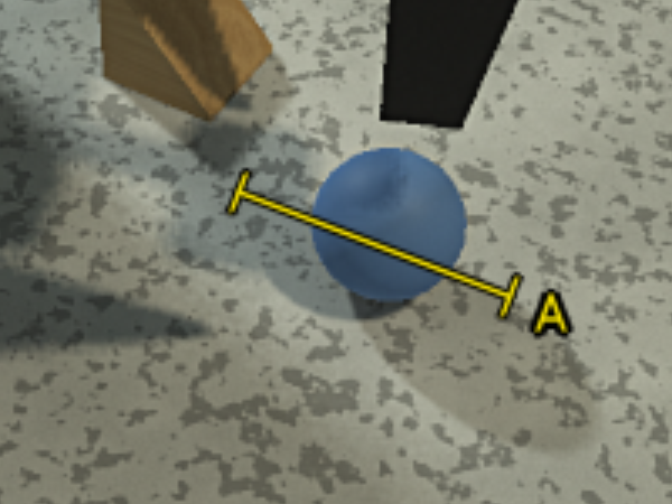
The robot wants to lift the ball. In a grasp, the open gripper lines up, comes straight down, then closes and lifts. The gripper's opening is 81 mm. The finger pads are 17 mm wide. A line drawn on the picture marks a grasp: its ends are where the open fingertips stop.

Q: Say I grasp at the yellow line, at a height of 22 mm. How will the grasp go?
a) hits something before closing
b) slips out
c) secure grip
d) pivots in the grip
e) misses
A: c
